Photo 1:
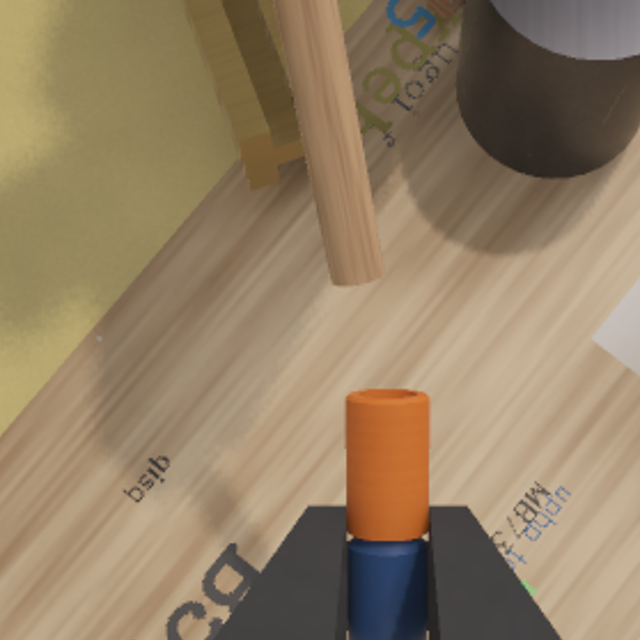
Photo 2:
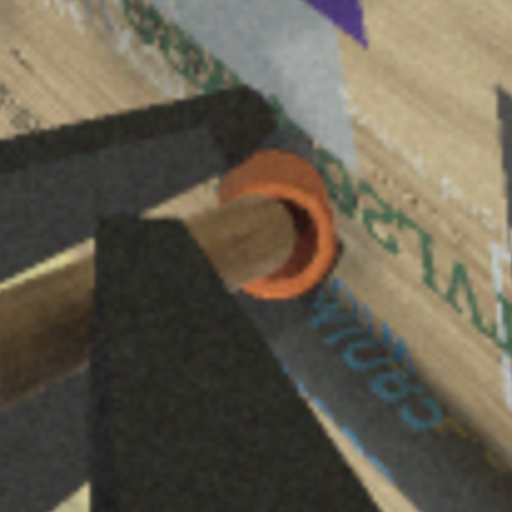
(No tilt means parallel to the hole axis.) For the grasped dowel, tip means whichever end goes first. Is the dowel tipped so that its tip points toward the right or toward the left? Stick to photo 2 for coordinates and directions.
Its tip points toward the right.
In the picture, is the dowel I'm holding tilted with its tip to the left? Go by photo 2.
No
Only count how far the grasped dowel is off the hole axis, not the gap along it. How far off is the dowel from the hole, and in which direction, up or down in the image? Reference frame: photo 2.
2.5 mm up
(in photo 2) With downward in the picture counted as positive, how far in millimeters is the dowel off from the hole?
-2.5 mm
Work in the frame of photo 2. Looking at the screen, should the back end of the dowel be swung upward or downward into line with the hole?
downward
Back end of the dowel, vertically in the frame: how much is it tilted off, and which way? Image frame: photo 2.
2°, up
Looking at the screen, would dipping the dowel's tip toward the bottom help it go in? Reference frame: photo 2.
No
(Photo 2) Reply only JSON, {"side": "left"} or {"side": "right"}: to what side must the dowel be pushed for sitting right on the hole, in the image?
{"side": "right"}
